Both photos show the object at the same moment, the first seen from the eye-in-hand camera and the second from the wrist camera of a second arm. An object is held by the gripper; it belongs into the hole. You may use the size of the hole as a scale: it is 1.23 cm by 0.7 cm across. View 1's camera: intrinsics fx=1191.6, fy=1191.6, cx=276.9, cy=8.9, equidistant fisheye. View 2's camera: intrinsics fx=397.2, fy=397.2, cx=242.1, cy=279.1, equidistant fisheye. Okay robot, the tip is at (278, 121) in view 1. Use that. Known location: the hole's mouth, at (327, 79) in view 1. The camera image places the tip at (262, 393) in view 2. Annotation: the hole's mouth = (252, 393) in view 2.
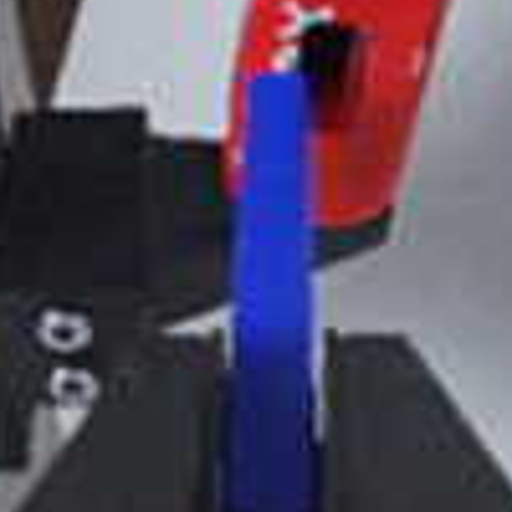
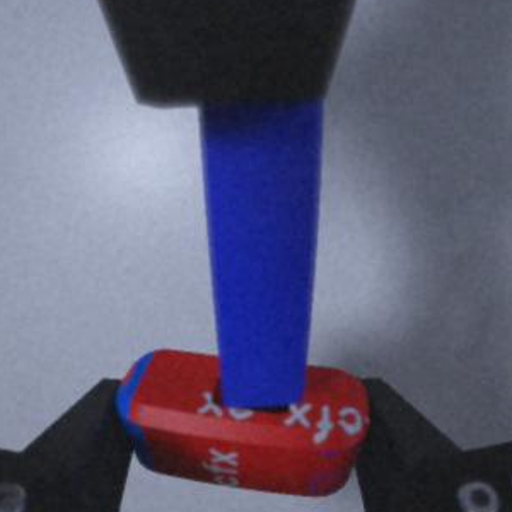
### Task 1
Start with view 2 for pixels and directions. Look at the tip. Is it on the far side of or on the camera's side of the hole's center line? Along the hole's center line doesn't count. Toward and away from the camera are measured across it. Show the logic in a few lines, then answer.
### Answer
View 2: tip at (262, 393), hole at (252, 393)
View 1: tip at (278, 121), hole at (327, 79)
Let g be the gap along the axis, d the offset away from view 2's camera, and s the offset to the right in view 2
s ≈ 1.5 mm
In view 2 it looks 0.0 mm out along the axis: 0.66 g + 0.75 d - 0.01 s = 0.0
In view 1 it looks -4.8 mm across the axis (right is positive): 0.99 d - 0.13 s = -4.8
Solving: g = 5.3 mm, d = -4.7 mm
Answer: Camera's side
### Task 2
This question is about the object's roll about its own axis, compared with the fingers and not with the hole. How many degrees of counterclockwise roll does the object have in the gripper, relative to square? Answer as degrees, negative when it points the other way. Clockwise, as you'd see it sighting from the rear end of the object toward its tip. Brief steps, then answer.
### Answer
Across its tip, its midline runs from (227, 395) to (296, 391)
Square in the fingers, that would run from (227, 394) to (296, 392)
So it's rolled about 2° counterclockwise
Answer: +2
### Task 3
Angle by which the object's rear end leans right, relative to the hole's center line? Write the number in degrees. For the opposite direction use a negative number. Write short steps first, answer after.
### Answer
Tip at (262, 393)
30 mm back along its center line: (261, 183)
If it were straight, that would be at (266, 182)
The difference has a component of 5.4 px left
At about 10.28 px/mm, that's 5.4 / 10.28 = 0.5 mm
Its rear end leans asin(0.5 / 30) = 1° that way, so its tip points right
Answer: -1
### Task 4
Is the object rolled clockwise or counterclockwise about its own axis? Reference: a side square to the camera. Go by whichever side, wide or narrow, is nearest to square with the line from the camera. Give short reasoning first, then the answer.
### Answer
Across its tip, its midline runs from (227, 395) to (296, 391)
Square to the camera, that would run from (227, 393) to (296, 393)
So it's rolled about 4° counterclockwise
Answer: Counterclockwise
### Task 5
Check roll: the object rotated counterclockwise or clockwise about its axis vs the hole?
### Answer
Counterclockwise
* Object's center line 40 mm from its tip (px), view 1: (274, 446)
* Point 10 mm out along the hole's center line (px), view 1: (332, 137)
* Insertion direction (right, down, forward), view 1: [0.00, -0.46, 0.89]
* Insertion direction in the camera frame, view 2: [0.01, 0.85, 0.53]
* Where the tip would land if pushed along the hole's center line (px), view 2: (261, 416)
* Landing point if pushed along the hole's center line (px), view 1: (278, 91)
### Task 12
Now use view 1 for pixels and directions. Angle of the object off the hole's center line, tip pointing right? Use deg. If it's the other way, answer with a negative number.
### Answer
+1
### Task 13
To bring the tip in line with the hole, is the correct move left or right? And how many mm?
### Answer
Right, 4.7 mm
